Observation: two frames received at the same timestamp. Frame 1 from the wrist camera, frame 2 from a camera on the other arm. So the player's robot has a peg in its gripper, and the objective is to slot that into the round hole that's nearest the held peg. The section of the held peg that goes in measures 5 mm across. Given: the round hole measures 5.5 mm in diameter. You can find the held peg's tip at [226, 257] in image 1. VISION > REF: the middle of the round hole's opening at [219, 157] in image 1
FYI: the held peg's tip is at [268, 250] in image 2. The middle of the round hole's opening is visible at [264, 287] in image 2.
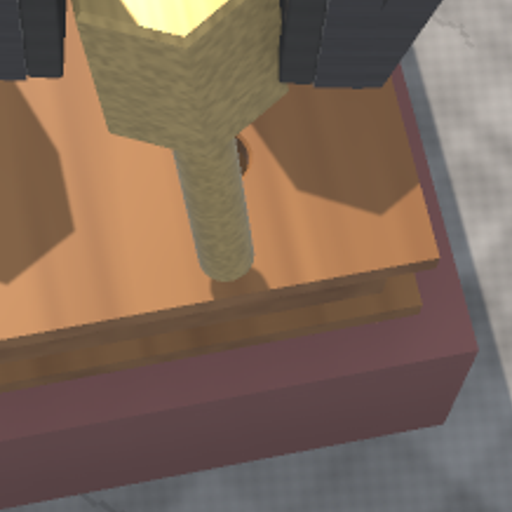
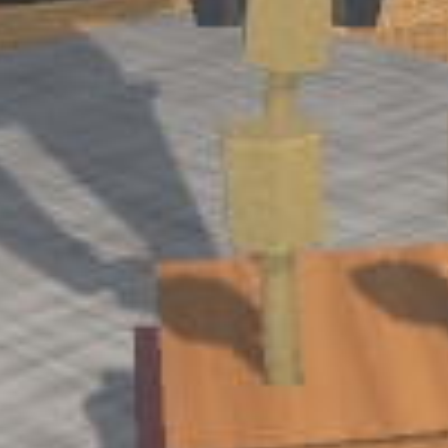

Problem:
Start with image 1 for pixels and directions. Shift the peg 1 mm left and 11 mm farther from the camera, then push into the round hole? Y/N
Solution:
No. Tilt the peg's top 7° right, pivoting on its lower end. Then make that move, and slide it straight in.
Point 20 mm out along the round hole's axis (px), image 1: [228, 46]
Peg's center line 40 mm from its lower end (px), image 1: [179, 24]
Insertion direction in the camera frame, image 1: [0.00, 0.31, 0.95]
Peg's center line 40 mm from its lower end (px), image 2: [285, 24]
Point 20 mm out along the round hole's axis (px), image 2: [257, 174]
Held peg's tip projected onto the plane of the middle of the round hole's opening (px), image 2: [269, 261]
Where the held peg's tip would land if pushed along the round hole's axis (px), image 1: [225, 266]
